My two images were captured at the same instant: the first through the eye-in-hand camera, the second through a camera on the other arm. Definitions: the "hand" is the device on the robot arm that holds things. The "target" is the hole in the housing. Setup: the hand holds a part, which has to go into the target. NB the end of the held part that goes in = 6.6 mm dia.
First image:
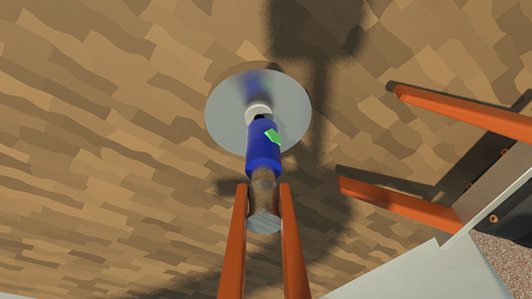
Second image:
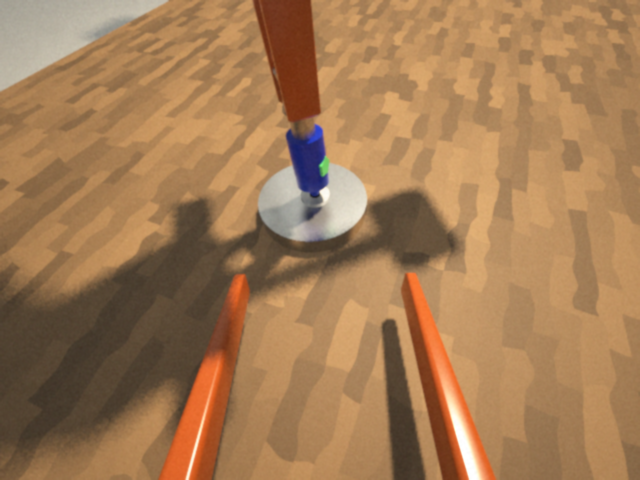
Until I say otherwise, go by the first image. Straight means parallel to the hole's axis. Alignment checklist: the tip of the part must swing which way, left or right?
left
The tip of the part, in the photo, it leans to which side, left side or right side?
right
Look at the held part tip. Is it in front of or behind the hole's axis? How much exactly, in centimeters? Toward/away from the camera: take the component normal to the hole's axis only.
0.06 cm behind
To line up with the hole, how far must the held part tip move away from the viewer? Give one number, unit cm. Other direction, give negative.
-0.06
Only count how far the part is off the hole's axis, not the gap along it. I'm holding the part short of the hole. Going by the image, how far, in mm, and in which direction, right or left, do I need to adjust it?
2.0 mm, left
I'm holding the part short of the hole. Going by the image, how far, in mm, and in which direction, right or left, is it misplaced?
2.0 mm, right
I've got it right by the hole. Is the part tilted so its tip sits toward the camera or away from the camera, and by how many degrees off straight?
Tip toward the camera, 2°
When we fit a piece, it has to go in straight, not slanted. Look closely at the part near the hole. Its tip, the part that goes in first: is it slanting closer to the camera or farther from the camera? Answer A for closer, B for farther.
A
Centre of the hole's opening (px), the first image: [259, 118]
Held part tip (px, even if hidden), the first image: [262, 121]
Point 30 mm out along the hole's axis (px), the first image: [262, 150]
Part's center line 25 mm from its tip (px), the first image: [263, 149]
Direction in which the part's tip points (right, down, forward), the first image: [-0.01, -0.69, 0.72]
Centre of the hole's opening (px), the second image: [314, 193]
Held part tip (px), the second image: [315, 193]
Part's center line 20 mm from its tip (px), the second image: [310, 166]
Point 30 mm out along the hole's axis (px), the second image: [311, 154]
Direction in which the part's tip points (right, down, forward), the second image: [0.10, 0.63, 0.77]
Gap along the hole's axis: 0.28 cm
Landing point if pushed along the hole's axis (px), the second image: [315, 196]
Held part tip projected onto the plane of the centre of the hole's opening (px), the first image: [262, 118]
